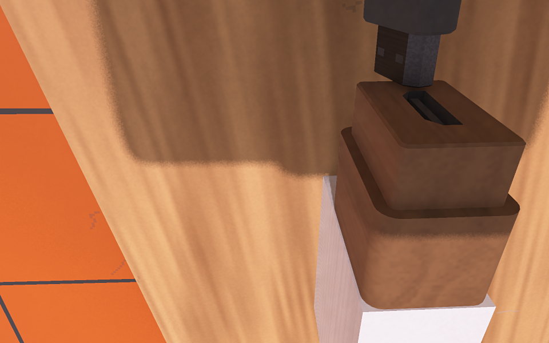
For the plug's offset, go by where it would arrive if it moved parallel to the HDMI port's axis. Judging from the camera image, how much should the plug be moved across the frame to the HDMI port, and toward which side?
5 mm toward the right
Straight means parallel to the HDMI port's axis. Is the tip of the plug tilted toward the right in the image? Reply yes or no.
yes
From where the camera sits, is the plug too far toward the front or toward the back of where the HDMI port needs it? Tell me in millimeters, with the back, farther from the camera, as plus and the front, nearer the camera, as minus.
+12 mm
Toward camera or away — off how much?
12 mm away from the camera.
